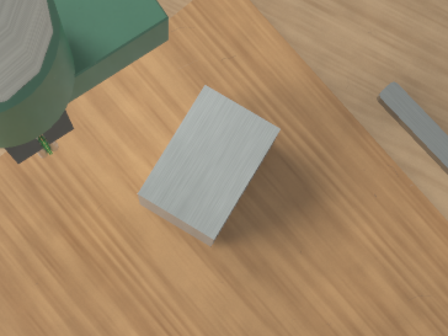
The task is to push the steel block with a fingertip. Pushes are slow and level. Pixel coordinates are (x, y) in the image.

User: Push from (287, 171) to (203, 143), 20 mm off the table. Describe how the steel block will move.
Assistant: It slides, and turns counterclockwise by about 40° (seen from above).
